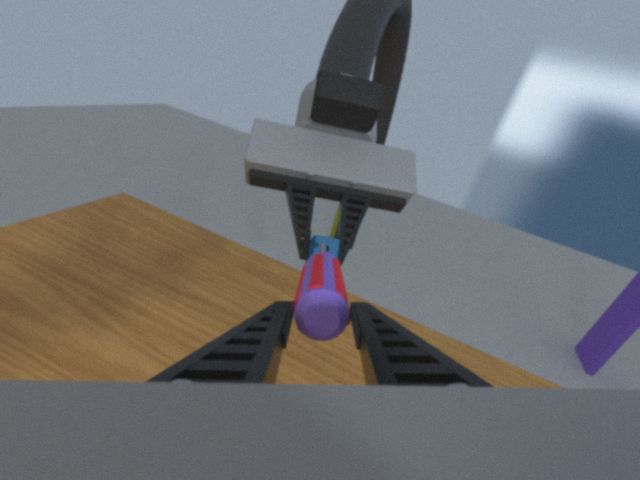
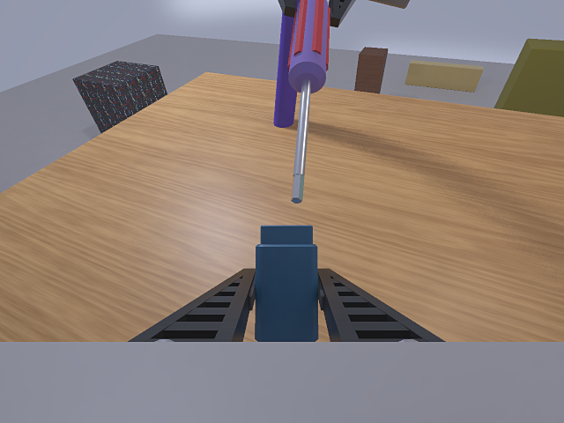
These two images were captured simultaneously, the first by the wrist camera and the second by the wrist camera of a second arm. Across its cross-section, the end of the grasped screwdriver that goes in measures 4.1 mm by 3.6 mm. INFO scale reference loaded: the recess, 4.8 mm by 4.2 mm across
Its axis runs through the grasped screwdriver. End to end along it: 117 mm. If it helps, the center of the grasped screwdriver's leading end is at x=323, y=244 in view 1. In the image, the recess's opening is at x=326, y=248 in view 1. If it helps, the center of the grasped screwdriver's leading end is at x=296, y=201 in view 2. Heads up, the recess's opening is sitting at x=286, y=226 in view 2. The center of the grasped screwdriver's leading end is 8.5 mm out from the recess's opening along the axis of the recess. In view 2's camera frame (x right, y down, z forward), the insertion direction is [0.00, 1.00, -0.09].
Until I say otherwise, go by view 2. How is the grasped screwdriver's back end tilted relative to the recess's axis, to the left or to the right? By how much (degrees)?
5° right
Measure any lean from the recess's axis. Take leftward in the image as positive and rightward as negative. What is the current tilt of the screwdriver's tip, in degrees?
5°
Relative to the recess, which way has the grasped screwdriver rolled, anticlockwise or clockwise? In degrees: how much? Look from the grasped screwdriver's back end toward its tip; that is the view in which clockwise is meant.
Unclear from this view: somewhere between 25° clockwise and 13° anticlockwise. I'd look again from closer, or from another side.
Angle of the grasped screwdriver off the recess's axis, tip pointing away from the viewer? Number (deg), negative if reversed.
-22
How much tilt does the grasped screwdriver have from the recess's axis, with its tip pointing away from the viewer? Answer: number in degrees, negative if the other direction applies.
-22
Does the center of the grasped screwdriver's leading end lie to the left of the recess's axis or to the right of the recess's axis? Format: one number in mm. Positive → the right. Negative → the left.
3.4
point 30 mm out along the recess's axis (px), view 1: x=334, y=240
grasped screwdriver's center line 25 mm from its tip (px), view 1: x=322, y=252
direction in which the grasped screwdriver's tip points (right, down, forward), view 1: [0.00, -0.17, 0.98]
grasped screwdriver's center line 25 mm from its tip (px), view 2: x=301, y=143
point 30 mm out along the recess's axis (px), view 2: x=286, y=140
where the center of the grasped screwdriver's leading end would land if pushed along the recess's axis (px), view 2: x=296, y=226
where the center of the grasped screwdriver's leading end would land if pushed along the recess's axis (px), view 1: x=321, y=246
